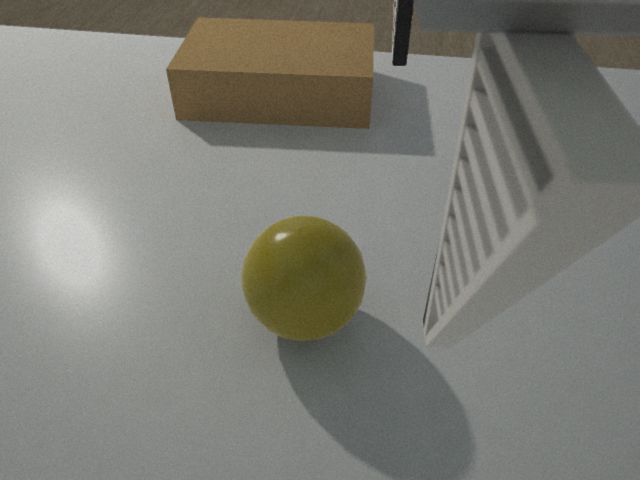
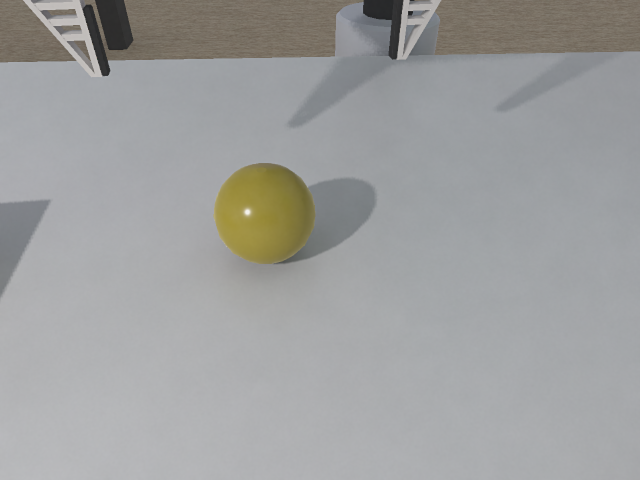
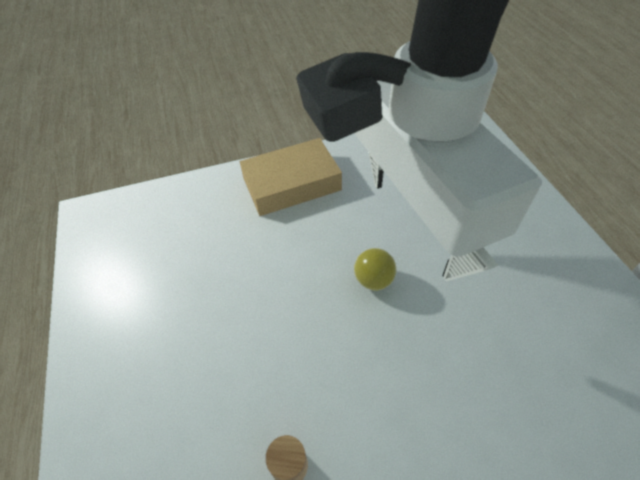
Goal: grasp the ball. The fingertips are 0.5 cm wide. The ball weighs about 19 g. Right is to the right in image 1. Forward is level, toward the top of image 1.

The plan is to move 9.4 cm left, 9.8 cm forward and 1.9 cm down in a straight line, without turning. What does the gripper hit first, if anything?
Nothing
